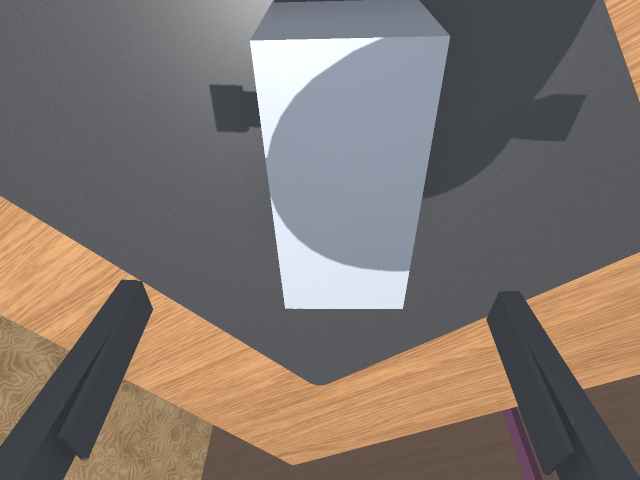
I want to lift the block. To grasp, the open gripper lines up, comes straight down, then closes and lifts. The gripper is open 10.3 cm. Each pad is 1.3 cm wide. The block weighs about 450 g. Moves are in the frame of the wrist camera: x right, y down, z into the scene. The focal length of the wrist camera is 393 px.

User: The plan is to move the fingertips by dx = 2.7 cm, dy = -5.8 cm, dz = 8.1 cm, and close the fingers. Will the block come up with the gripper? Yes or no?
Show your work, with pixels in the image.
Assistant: Open fingertips: (272, 158) and (476, 164)
Their height above the table: 1.8 cm
Way in: clear.
The fingers overlap it by 4.2 cm from their tips.
Width at the pads: 6.2 cm
Once gripped, the pads press on it head-on.
Weight: about 450 g
Center of mass: (344, 171), 0.2 cm horizontally from the middle of where it's gripped
The pads can hold that.
Answer: Yes
